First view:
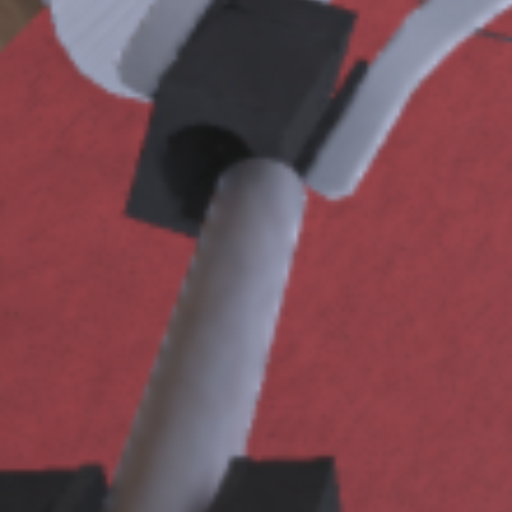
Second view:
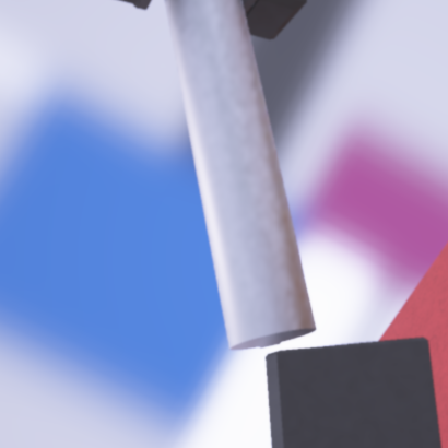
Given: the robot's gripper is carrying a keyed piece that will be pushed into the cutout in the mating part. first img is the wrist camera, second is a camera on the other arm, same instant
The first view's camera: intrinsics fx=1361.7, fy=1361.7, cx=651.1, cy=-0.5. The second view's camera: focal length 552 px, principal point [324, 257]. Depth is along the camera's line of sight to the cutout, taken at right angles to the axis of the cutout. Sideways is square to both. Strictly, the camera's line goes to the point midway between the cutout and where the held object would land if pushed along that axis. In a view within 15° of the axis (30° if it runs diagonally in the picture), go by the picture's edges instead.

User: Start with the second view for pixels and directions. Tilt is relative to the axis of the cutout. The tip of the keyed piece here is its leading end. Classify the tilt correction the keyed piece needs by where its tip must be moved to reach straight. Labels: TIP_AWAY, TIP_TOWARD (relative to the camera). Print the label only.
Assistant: TIP_AWAY

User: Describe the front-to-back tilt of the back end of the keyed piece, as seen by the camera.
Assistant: Leaning away from the camera

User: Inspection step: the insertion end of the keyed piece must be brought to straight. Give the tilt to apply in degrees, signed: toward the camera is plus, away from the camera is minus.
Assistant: -4°

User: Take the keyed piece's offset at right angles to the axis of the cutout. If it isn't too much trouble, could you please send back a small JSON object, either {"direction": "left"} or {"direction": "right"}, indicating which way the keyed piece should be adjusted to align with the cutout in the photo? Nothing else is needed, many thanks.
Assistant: {"direction": "right"}

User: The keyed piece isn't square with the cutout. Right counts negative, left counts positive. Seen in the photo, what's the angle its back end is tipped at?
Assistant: 8°

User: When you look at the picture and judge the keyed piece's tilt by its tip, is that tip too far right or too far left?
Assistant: The tip is too far right.
